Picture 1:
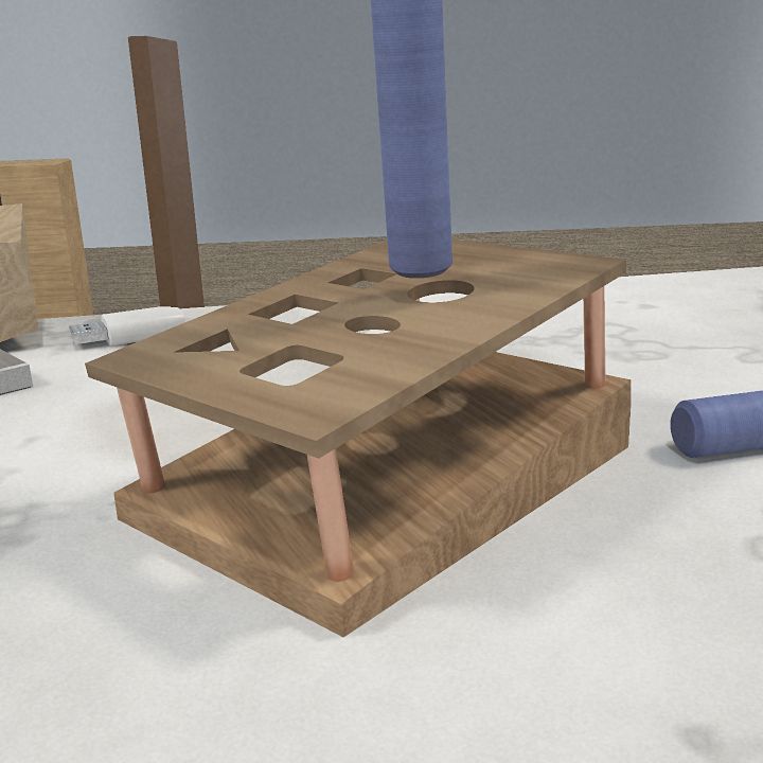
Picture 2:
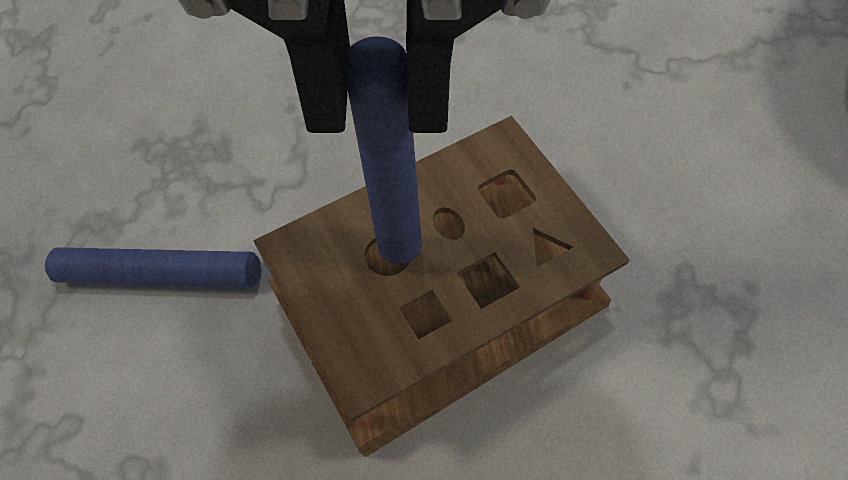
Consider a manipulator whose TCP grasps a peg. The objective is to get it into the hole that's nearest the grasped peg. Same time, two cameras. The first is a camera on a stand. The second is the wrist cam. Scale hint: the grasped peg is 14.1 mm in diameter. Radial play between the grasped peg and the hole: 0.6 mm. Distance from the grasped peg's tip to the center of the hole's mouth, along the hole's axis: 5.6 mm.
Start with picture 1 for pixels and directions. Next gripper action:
Swing the peg's tail end 2 degrees left, pivoting on its leading end. Move the peg 3.9 mm right and 1.3 mm away from the camera. Then guide it straight in.
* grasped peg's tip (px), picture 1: [421, 270]
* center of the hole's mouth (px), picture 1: [440, 290]
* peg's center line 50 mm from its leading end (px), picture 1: [408, 30]
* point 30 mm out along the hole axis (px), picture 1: [428, 156]
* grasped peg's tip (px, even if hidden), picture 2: [399, 246]
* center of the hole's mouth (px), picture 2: [387, 254]
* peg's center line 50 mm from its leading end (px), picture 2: [387, 151]
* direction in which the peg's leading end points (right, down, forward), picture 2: [0.04, 0.50, 0.87]
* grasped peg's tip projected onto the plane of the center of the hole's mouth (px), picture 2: [400, 255]
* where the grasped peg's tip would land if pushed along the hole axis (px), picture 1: [423, 294]
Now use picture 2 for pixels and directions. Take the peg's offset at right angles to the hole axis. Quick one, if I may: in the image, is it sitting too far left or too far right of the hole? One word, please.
right
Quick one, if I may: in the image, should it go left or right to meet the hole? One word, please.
left
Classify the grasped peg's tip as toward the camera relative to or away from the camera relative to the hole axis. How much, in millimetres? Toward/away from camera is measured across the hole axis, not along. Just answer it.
toward, 0.5 mm
